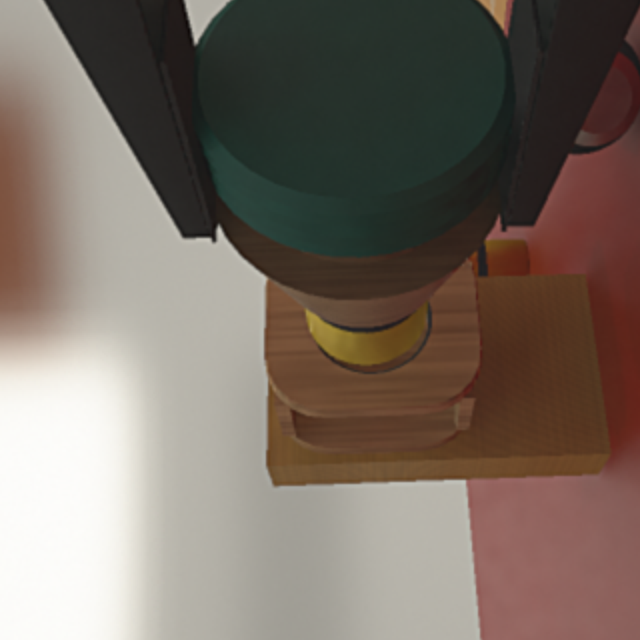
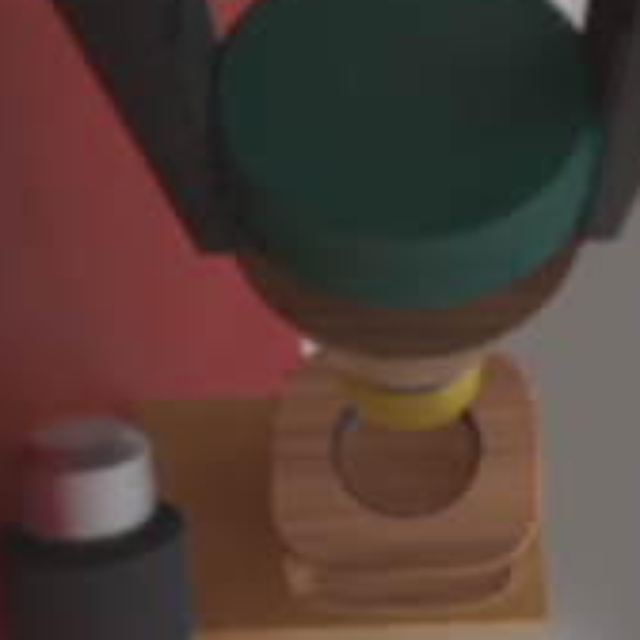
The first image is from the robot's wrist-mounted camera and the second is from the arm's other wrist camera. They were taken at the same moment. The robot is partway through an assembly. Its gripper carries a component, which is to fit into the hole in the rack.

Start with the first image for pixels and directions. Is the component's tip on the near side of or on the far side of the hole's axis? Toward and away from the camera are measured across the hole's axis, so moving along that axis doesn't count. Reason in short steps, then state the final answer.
The first image: tip at (367, 312), hole at (371, 318)
The second image: tip at (408, 367), hole at (406, 446)
Let g be the gap along the axis, d the offset away from the first image's camera, and s the offset to the right in the first image
s ≈ -0.9 mm
In the first image it looks 1.2 mm out along the axis: 0.47 g + 0.88 d = 1.2
In the second image it looks 13.1 mm out along the axis: 0.39 g - 0.92 d + 0.01 s = 13.1
Solving: g = 16.3 mm, d = -7.3 mm
Final answer: Near side

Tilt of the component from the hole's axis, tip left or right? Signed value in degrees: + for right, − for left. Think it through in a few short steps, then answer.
Tip at (367, 312)
50 mm back along its center line: (357, 158)
If it were straight, that would be at (359, 158)
The difference has a component of 2.5 px left
At about 6.52 px/mm, that's 2.5 / 6.52 = 0.4 mm
Its back end leans asin(0.4 / 50) = 0° that way
Final answer: 0

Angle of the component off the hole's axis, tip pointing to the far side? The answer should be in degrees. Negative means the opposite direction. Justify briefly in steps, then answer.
Tip at (367, 312)
50 mm back along its center line: (357, 158)
If it were straight, that would be at (359, 158)
The difference has a component of 0.2 px to the near side
At about 5.31 px/mm, that's 0.2 / 5.31 = 0.0 mm
Its back end leans asin(0.0 / 50) = 0° that way
Final answer: 0
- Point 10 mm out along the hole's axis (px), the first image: (370, 296)
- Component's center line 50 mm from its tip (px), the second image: (405, 188)
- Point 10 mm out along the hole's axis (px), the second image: (405, 423)
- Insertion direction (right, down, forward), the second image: [-0.02, 0.43, 0.90]
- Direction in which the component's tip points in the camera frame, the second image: [-0.02, 0.43, 0.90]
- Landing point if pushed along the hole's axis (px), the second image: (409, 409)
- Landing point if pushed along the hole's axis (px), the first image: (368, 348)
